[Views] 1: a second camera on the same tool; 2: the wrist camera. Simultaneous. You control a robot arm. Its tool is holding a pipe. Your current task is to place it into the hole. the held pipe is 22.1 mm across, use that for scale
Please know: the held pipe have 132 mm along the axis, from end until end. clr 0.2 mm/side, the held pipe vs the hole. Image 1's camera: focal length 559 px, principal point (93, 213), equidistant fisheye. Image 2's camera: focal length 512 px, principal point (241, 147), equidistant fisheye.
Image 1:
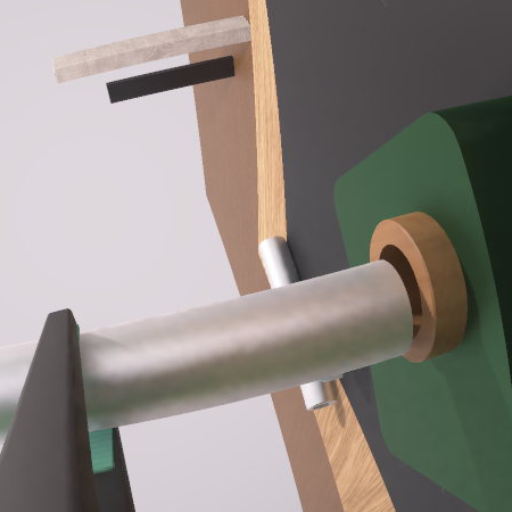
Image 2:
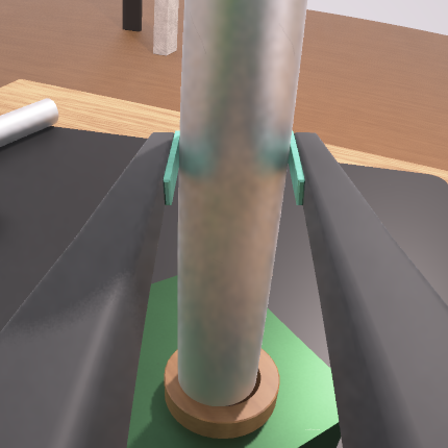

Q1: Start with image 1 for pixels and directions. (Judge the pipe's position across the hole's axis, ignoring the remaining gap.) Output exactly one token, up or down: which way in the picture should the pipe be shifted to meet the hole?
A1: up
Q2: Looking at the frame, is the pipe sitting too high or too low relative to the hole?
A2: Too low
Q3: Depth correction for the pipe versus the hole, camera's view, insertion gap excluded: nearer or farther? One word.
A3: farther
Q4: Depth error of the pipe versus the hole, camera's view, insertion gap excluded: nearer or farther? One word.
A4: nearer
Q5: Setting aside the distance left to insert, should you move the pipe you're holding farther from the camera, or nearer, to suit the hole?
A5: Farther
